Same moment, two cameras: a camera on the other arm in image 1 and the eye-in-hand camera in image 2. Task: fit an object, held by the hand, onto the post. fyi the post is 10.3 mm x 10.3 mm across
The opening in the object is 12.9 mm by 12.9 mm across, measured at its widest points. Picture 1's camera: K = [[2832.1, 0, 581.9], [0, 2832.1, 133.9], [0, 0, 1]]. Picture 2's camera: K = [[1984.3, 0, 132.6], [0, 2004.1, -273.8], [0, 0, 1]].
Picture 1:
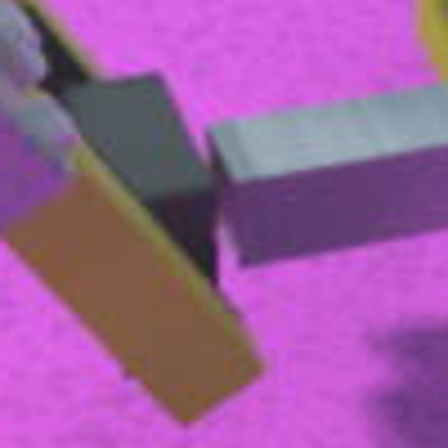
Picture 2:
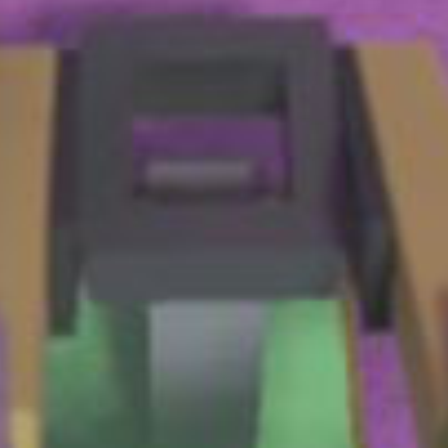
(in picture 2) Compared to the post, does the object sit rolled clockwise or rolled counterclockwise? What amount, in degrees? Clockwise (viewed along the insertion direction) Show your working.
Across its leading end, its midline runs from (84, 187) to (332, 183)
Matched to the post, that would run from (84, 186) to (332, 183)
So it's rolled about 0°
Answer: 0 deg
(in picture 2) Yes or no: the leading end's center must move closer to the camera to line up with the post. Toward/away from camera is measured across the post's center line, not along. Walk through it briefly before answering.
Picture 2: leading end at (208, 185), post at (208, 217)
Picture 1: leading end at (191, 214), post at (222, 196)
Let g be the gap along the axis, d the offset away from picture 2's camera, and s the offset to the right in picture 2
s ≈ -0.1 mm
In picture 2 it looks 2.6 mm out along the axis: 0.45 g + 0.89 d = 2.6
In picture 1 it looks 3.2 mm out along the axis: 0.98 g + 0.13 d + 0.16 s = 3.2
Solving: g = 3.1 mm, d = 1.4 mm
Answer: yes
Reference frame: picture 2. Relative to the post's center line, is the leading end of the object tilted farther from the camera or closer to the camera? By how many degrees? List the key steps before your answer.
If it were straight, the object would be seen about 27° from end-on
It's seen about 27° from end-on
Its rear end leans 27 - 27 = 0°
Answer: 0 deg
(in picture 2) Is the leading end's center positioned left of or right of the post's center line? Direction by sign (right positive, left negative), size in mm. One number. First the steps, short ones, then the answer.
Leading end at (208, 185), post at (208, 217)
Gap along the axis ≈ 3.1 mm
Pushed straight on, it lands at (207, 202)
Its miss has a component of 1.2 px left
Scale that way ≈ 11.69 px/mm
Offset = 1.2 / 11.69 = 0.1 mm
Answer: -0.1
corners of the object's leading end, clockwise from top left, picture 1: (159, 66), (217, 183), (223, 365), (168, 242)
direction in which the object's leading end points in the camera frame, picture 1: [0.93, -0.17, 0.32]
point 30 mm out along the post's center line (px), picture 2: (213, 29)
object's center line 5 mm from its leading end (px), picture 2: (209, 156)
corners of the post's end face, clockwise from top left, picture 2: (147, 163), (266, 162), (272, 274), (148, 275)
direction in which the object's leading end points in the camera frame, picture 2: [0.02, 0.65, 0.76]
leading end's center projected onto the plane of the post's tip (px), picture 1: (222, 208)
